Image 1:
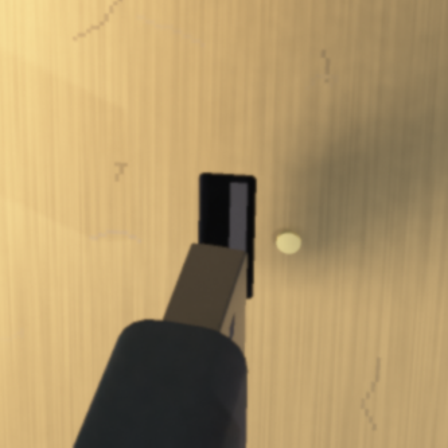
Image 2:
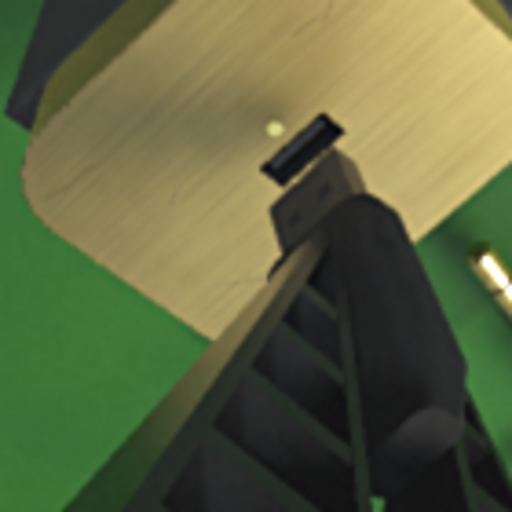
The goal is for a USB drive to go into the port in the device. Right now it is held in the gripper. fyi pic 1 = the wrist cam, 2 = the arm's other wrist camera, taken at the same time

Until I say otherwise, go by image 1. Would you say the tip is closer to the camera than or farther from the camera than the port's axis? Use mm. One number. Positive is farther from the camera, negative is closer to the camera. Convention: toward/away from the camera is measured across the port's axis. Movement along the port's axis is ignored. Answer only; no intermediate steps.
0.8

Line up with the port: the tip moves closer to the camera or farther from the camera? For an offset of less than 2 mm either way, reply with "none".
none

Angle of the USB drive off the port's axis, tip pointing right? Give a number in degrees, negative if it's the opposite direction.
8

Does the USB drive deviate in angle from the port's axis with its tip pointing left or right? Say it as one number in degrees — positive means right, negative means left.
8

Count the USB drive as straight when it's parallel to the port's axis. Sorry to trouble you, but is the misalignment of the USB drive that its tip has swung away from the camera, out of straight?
No

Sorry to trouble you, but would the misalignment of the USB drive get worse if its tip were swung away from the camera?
No
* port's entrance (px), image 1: (226, 236)
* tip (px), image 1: (218, 305)
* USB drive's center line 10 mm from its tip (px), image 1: (189, 390)
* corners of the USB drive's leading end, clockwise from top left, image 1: (191, 240), (247, 248), (245, 368), (191, 359)
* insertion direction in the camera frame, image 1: [0.12, -0.39, 0.91]
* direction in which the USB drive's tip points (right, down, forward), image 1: [0.26, -0.44, 0.86]
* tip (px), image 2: (311, 184)
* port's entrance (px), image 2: (302, 150)
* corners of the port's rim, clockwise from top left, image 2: (257, 169), (322, 110), (347, 131), (283, 189)
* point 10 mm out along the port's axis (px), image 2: (307, 194)
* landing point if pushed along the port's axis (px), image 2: (306, 146)
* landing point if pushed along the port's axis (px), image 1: (226, 244)
